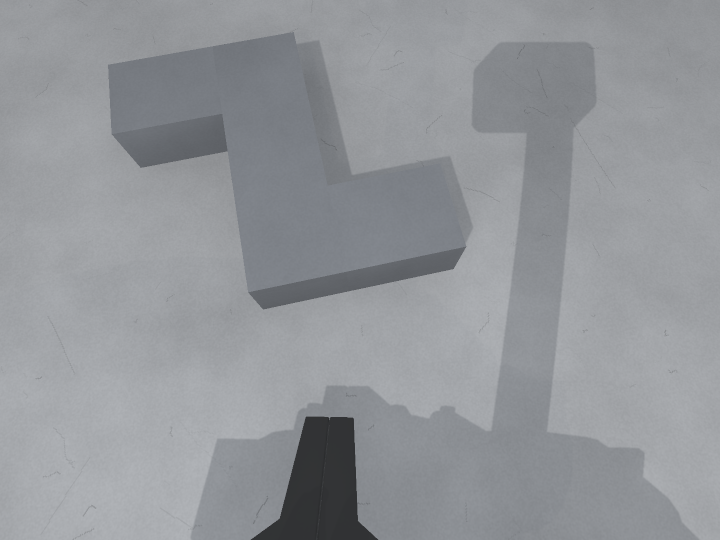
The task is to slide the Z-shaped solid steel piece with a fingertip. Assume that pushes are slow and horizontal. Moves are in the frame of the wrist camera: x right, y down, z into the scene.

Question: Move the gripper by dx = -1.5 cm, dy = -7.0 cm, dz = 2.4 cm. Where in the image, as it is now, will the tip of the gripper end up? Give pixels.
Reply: (291, 200)

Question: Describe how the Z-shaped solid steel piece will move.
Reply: It slides along with almost no turn.
